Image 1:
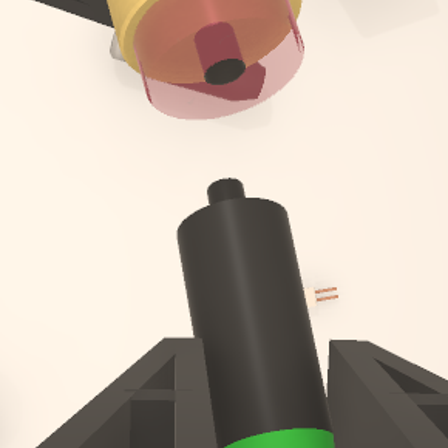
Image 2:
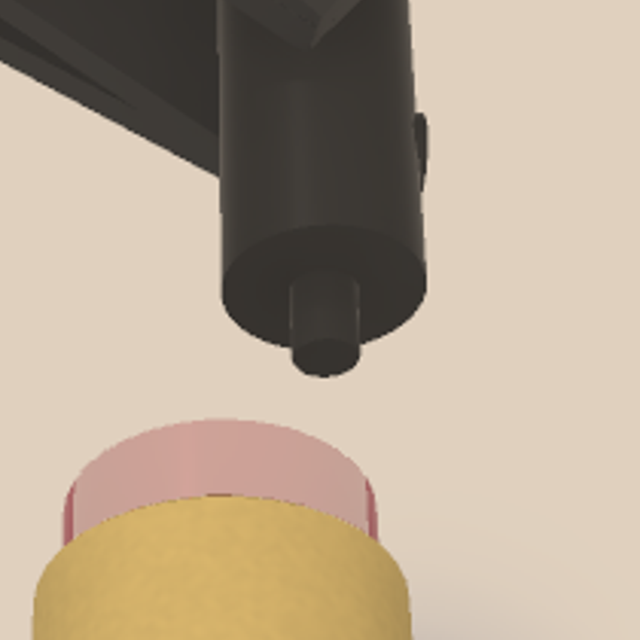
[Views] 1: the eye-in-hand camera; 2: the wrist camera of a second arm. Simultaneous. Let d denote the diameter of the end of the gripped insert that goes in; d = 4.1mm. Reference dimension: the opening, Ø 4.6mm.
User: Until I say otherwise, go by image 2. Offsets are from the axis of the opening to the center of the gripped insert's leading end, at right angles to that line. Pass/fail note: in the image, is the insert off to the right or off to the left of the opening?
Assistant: Off to the right
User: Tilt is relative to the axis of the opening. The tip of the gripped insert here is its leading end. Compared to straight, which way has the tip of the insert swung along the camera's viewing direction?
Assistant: Away from the camera
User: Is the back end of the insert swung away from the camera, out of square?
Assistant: No
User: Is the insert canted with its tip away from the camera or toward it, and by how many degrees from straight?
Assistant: Tip away from the camera, 5°
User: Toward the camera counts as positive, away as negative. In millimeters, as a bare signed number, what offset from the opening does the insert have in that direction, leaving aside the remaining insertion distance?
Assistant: 1.1
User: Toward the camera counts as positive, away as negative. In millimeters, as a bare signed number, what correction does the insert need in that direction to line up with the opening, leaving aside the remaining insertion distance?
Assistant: -1.1
